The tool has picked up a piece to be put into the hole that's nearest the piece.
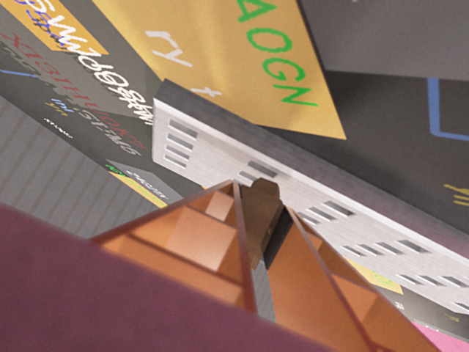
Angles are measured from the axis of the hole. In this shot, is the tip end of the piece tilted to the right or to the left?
It's tilted to the right.
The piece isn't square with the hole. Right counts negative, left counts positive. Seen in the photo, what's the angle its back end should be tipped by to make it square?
-2.1°
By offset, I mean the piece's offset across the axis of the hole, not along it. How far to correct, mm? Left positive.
4.1 mm
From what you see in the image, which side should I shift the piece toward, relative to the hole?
The left
